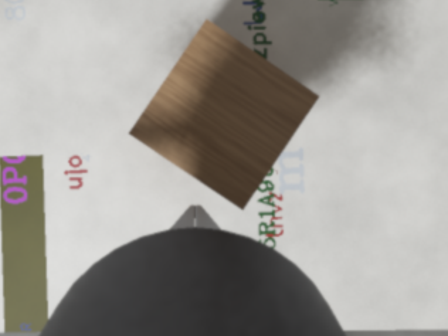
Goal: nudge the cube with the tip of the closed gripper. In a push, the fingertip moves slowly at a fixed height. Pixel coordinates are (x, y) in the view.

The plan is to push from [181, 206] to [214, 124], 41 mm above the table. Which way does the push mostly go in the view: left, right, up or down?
up

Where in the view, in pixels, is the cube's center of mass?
[219, 107]

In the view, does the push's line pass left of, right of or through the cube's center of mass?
Through it

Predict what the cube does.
It slides along with almost no turn.
